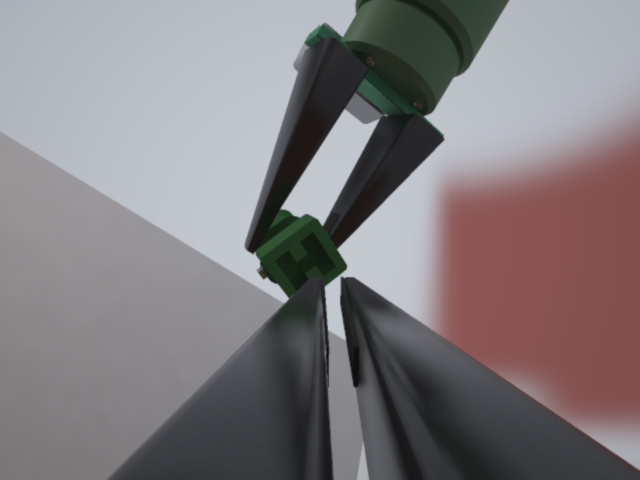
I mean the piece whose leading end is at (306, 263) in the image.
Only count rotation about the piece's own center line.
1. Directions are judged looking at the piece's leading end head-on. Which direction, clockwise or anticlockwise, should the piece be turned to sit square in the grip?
Anticlockwise
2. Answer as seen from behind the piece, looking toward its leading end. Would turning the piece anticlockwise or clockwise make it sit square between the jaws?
Clockwise
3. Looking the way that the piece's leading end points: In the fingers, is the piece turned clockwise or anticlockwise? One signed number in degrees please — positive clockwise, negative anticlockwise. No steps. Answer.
-24.0
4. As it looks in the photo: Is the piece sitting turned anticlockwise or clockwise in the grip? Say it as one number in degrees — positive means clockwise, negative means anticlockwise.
24.0
